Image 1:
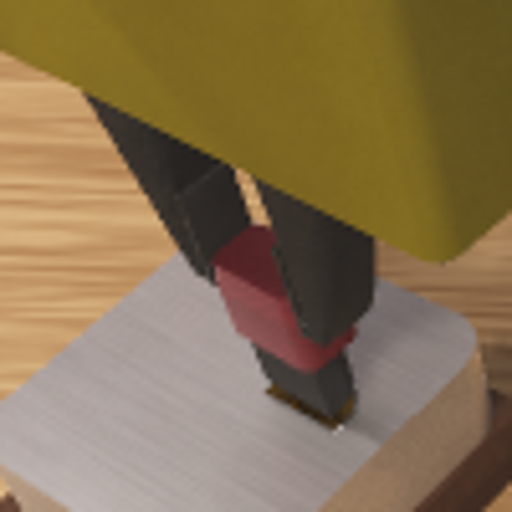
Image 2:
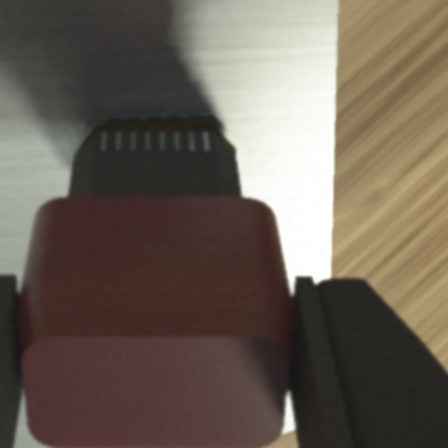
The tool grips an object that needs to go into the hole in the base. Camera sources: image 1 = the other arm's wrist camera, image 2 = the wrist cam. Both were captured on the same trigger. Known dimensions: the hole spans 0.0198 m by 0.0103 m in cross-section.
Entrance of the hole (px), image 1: x=315, y=394
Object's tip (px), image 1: x=314, y=383
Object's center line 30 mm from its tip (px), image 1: x=274, y=271
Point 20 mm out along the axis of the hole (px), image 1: x=289, y=323
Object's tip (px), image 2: x=155, y=166
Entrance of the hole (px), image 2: x=155, y=159
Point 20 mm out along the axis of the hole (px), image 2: x=155, y=275
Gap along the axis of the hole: 2.6 mm
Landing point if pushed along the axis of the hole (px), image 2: x=155, y=153
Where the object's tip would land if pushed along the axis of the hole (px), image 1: x=318, y=392

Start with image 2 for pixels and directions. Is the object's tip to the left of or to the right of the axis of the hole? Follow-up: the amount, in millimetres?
0.0 mm

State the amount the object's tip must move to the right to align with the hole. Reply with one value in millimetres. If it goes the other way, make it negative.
0.0

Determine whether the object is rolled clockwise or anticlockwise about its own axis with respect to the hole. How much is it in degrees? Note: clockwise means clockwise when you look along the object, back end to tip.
Clockwise, 3°

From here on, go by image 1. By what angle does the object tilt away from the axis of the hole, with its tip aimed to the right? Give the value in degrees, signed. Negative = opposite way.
0
